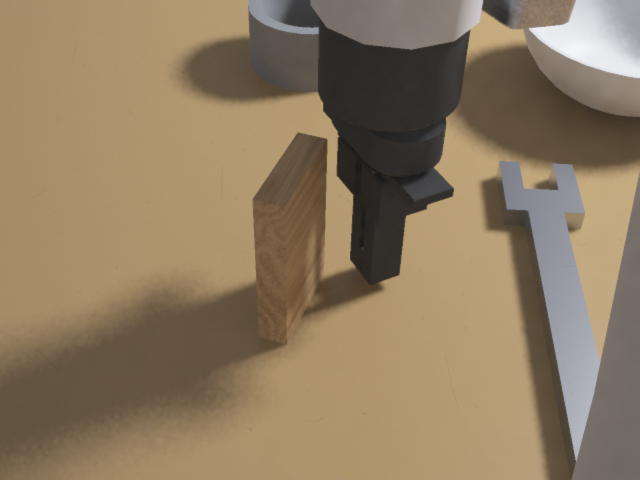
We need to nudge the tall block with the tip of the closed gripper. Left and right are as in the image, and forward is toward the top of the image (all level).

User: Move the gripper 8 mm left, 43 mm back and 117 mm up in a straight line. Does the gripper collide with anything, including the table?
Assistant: No.
